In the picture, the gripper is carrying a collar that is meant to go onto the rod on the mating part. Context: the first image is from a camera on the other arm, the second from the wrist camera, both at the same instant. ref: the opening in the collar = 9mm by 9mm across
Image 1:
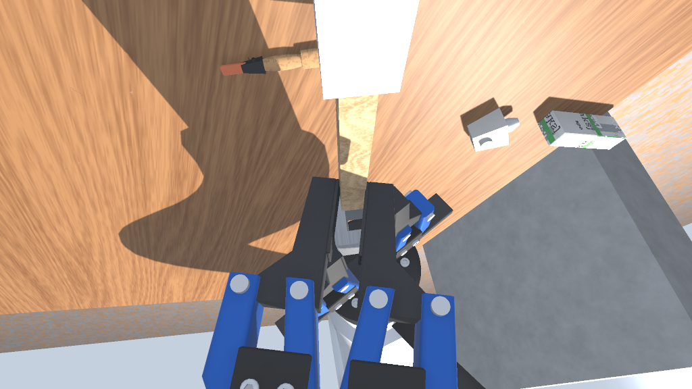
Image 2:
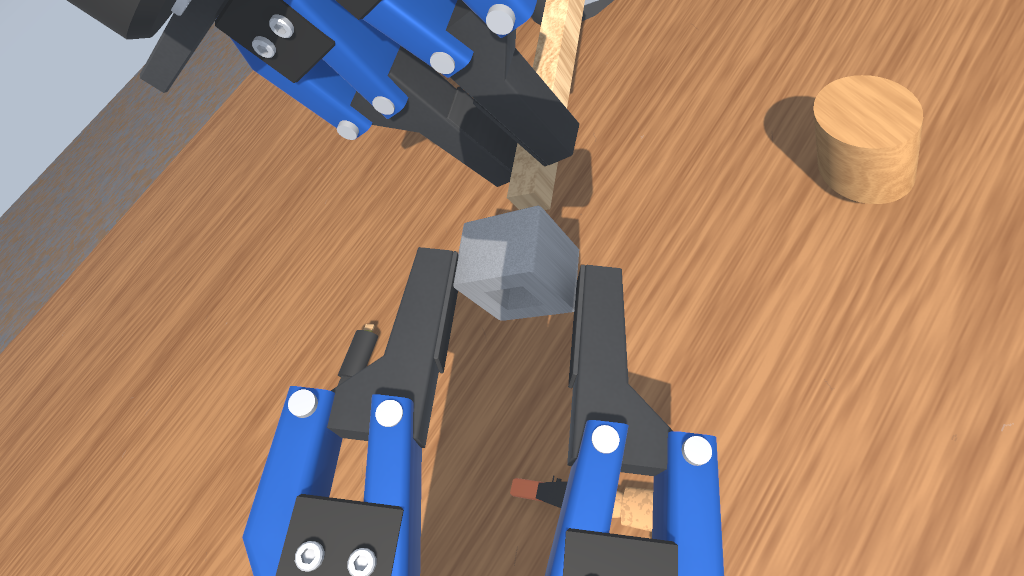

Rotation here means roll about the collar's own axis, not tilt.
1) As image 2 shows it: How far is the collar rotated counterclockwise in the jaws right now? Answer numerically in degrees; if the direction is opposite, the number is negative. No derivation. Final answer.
31
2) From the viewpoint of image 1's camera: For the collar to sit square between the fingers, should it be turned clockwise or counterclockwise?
counterclockwise
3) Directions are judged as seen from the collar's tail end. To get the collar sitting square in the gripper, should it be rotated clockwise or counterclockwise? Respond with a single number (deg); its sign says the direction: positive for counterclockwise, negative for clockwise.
-31
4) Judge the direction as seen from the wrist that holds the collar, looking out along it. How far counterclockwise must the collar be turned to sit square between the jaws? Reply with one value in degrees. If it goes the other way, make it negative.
-31
